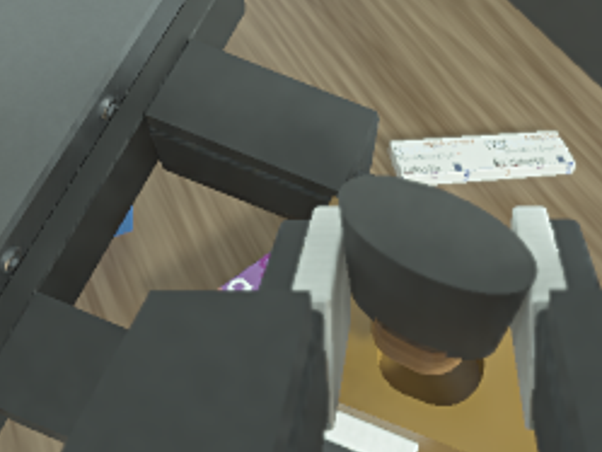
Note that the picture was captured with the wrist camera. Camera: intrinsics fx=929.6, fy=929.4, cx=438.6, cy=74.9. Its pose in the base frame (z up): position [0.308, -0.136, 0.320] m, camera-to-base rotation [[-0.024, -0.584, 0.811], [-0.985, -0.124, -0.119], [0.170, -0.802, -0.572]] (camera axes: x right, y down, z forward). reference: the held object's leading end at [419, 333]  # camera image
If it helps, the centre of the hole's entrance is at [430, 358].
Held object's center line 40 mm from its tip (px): [433, 246]
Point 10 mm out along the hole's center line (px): [432, 343]
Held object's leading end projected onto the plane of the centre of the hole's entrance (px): [418, 347]
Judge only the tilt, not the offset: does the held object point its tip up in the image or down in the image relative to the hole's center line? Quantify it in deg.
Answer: Down, 1°
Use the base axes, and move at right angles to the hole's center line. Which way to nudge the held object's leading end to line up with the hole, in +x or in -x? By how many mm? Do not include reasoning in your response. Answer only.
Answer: -x, 1.8 mm
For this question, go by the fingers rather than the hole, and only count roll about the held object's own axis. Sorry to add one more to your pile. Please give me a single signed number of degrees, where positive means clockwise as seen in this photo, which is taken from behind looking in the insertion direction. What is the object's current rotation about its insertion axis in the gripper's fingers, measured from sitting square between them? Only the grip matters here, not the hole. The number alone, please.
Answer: 25
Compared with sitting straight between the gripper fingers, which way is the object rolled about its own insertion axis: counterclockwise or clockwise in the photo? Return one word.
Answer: clockwise
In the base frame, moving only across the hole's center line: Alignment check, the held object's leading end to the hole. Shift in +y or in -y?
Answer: -y
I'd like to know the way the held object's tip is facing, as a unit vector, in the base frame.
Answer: [0.37, -0.10, -0.92]
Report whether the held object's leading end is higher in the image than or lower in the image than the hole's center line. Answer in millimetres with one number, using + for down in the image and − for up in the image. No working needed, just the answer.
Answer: -1.9
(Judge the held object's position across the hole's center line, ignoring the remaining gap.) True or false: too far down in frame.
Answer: False
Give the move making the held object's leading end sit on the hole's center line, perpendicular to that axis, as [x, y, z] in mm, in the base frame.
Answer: [-1.8, -2.3, -0.4]
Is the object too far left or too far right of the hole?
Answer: left
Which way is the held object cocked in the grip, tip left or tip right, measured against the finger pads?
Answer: Left
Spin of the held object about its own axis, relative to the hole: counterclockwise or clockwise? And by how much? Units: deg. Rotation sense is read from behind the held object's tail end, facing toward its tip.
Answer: Clockwise, 5°
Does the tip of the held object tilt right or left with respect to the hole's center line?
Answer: Left
